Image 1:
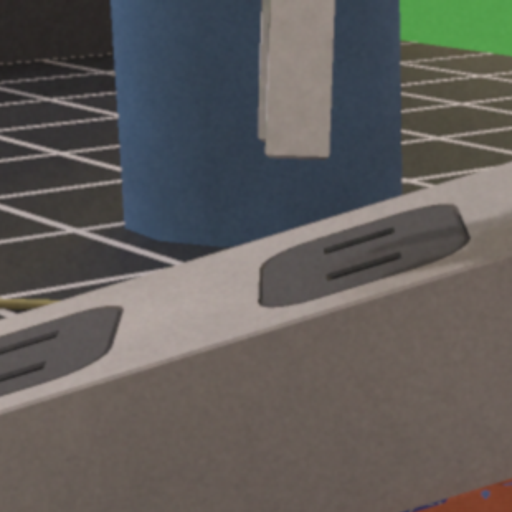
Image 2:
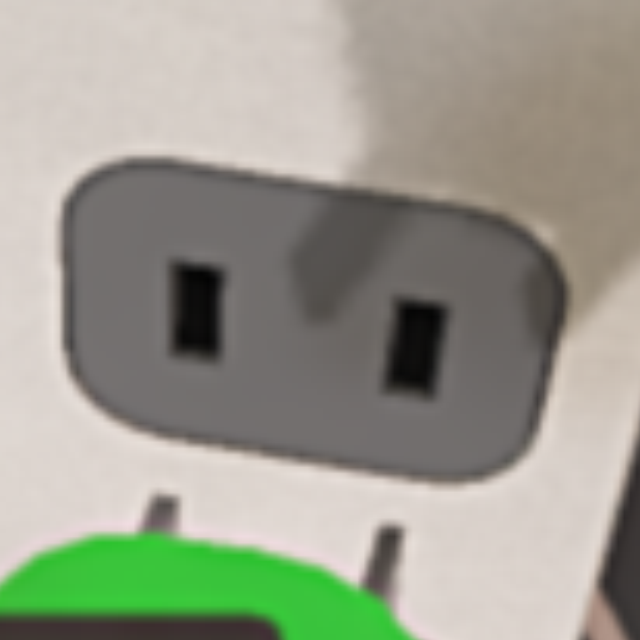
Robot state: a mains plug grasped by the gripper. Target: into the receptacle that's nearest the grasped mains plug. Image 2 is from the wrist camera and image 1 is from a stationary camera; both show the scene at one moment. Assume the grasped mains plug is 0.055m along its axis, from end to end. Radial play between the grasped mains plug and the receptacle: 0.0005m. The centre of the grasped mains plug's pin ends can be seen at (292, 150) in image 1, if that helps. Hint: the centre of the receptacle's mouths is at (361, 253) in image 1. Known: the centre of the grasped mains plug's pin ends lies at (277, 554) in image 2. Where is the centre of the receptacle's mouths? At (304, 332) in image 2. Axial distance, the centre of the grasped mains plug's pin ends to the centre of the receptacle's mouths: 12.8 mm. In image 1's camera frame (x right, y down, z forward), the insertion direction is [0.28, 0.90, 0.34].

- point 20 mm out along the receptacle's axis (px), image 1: (303, 71)
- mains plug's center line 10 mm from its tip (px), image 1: (295, 52)
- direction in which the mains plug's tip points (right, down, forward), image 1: [-0.06, 0.96, 0.28]
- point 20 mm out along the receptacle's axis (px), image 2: (236, 620)
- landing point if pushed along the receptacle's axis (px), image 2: (317, 377)
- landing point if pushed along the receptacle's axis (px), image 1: (329, 265)

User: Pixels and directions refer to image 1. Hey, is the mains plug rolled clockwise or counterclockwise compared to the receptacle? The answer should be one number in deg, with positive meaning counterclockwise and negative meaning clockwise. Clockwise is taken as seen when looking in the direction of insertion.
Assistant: 4.2

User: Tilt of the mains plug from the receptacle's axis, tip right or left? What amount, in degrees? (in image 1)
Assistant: left, 19.8 degrees

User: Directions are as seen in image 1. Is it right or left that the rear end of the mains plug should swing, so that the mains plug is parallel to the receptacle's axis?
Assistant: left
